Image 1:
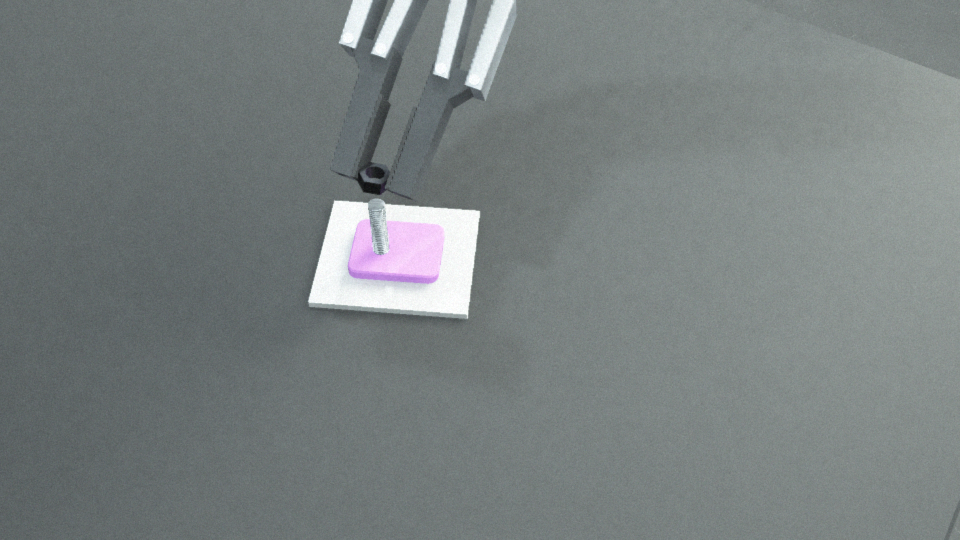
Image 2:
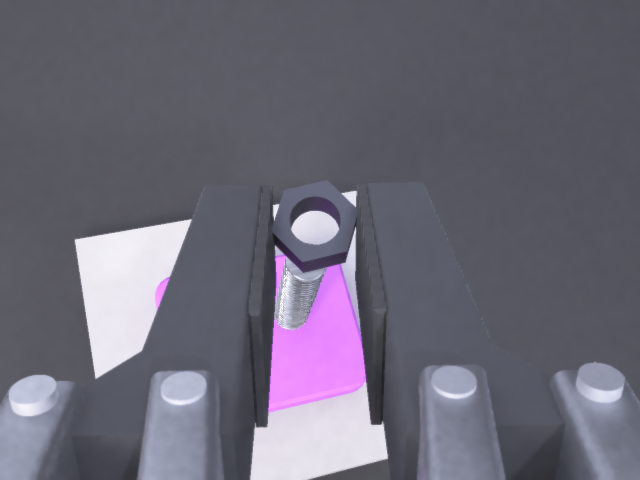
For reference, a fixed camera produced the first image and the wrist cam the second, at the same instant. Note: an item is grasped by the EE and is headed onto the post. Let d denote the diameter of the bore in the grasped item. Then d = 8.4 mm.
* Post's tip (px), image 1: (376,204)
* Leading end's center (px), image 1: (373,184)
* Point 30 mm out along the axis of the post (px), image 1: (370,155)
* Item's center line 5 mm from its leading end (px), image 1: (374,175)
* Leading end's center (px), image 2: (315,233)
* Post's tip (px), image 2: (306,261)
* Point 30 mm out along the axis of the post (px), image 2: (329,186)
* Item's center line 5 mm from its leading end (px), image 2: (315,223)
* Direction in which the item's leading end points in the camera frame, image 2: [-0.02, 0.31, 0.95]
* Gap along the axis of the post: 12.7 mm
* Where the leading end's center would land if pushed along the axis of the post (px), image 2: (306,261)
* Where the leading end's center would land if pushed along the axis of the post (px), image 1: (376,204)
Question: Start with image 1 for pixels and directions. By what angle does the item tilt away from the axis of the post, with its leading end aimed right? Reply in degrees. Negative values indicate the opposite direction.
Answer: -9
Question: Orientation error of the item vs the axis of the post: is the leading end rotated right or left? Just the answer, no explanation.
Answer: Left
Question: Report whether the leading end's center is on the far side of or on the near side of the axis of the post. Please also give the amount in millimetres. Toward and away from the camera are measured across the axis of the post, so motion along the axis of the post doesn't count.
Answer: 0.0 mm
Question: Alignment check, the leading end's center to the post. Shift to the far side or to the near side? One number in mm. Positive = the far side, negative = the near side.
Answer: 0.0
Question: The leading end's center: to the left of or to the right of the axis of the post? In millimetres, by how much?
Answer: 0.0 mm
